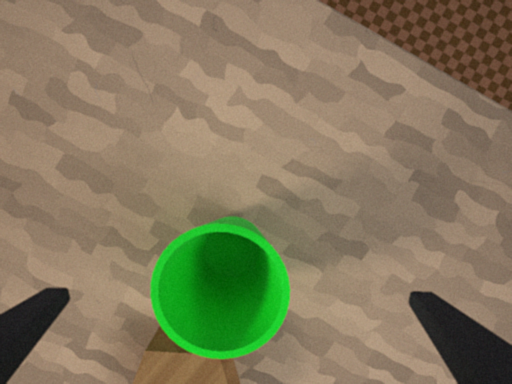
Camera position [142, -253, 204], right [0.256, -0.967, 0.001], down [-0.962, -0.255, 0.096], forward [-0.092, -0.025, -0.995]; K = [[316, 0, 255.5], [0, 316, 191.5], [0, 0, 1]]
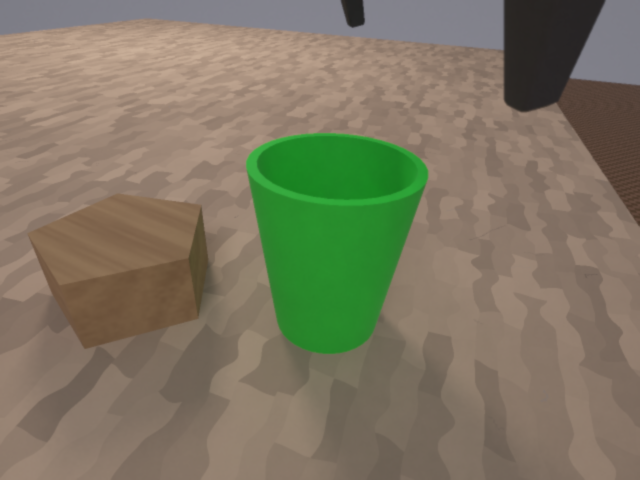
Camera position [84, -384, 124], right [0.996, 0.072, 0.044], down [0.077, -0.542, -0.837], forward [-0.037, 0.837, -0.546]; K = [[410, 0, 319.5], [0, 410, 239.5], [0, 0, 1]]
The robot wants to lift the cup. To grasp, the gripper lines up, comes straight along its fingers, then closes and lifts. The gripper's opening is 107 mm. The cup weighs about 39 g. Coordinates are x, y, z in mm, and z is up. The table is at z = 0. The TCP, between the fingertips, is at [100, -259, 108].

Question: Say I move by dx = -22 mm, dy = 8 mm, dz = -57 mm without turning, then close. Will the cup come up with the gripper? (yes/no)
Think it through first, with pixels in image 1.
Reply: Open fingertips: [112, 284] and [326, 286]
Their height above the table: 51 mm
Way in: clear.
The fingers overlap it by 21 mm from their tips.
Width at the pads: 57 mm
Once gripped, the pads press on it about 20° from head-on.
Weight: about 39 g
Center of mass: [227, 265]
The pads can hold that.
Answer: yes

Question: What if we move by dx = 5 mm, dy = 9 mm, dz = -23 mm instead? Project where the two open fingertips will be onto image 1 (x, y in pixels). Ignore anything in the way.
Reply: [83, 251] and [361, 254]

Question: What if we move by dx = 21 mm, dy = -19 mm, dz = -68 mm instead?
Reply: [188, 210] and [393, 213]

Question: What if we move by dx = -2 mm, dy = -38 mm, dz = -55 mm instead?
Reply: [209, 270] and [426, 272]

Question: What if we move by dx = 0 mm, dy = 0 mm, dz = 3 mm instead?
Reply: [63, 297] and [415, 300]

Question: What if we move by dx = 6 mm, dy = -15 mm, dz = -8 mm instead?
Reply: [129, 278] and [443, 281]

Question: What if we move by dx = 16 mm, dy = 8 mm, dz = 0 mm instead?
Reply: [53, 239] and [399, 243]

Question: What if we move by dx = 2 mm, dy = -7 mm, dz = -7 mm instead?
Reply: [104, 283] and [420, 287]
